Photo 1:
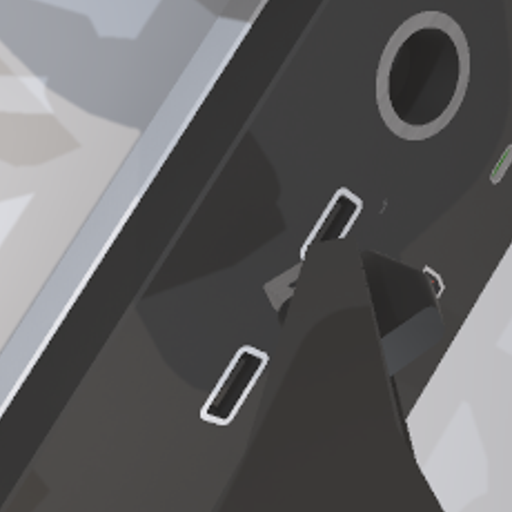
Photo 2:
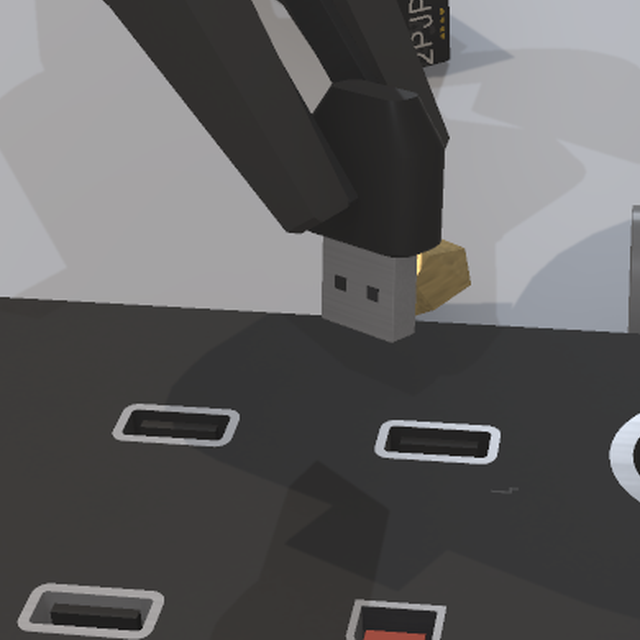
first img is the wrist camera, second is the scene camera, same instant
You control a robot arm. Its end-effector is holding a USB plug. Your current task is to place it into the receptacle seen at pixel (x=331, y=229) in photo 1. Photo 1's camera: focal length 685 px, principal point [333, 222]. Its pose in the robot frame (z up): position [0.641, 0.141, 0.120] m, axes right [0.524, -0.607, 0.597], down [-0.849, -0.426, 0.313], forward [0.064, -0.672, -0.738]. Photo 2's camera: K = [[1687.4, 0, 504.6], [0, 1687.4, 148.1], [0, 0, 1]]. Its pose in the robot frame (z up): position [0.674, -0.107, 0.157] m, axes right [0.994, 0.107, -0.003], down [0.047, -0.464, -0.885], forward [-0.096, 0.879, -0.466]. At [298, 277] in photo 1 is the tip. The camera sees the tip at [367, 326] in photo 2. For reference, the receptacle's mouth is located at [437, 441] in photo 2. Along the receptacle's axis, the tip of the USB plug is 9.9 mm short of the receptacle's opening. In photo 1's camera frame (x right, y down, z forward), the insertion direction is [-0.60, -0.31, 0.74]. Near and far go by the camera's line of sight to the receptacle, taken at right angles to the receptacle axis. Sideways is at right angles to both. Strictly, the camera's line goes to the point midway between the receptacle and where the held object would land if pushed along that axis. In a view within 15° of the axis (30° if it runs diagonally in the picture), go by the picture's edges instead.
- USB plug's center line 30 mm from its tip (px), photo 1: [404, 340]
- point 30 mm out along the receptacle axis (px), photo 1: [451, 293]
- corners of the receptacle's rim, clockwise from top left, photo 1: [341, 192], [358, 205], [322, 264], [303, 253]
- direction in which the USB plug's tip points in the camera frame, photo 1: [-0.48, -0.19, 0.86]
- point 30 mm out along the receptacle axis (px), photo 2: [432, 231]
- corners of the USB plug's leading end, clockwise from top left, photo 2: [320, 318], [344, 309], [415, 334], [391, 344]
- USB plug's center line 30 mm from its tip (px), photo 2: [374, 95]
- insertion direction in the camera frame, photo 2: [0.00, 0.88, 0.47]
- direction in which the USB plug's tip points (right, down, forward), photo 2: [-0.05, 0.96, 0.28]
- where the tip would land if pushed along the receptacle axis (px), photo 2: [370, 390]
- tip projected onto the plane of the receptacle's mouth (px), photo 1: [266, 255]

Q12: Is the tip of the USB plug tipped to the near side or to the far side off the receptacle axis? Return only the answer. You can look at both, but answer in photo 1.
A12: far side

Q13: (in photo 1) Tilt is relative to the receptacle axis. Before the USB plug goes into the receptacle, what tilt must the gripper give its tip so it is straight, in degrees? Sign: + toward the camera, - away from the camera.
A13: +12°

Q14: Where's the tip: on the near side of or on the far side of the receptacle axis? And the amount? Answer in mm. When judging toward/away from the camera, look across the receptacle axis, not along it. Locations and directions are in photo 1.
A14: near side, 10 mm

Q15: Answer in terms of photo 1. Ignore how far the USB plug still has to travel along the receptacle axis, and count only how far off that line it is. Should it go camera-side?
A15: No.

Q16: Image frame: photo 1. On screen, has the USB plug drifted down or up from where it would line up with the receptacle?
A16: Down

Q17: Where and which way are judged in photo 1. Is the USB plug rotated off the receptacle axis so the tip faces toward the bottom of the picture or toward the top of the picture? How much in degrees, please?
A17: down, 2°

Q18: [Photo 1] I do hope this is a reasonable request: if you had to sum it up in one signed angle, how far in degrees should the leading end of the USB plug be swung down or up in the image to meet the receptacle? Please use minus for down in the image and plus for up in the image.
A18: +2°

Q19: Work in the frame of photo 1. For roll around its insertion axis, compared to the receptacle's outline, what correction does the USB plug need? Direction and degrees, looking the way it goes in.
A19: Counterclockwise 31°

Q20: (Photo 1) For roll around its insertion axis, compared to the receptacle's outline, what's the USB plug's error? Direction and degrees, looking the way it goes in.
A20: Clockwise 31°
